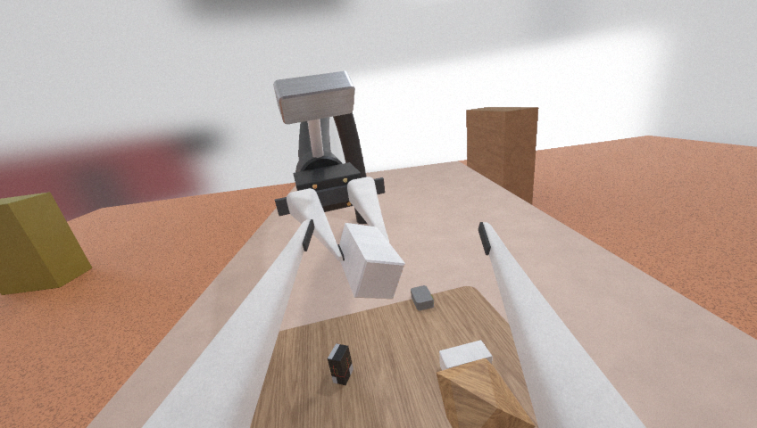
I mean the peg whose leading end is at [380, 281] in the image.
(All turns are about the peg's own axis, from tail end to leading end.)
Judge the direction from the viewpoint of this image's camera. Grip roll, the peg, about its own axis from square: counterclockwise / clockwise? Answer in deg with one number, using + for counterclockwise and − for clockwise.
-23

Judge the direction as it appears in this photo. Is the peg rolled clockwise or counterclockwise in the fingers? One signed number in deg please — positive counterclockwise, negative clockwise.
-23
